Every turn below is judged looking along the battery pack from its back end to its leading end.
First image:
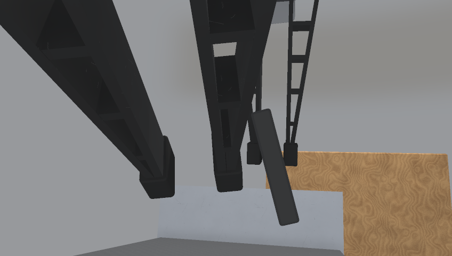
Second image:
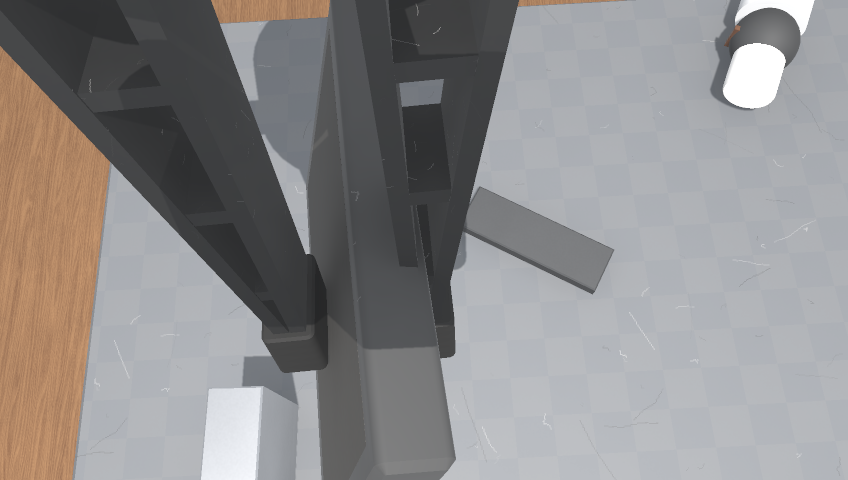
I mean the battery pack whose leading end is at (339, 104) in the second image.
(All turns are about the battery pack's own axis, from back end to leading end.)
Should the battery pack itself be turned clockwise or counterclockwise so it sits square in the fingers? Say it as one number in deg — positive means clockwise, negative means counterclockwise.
-16
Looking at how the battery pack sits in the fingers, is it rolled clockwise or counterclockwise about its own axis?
clockwise
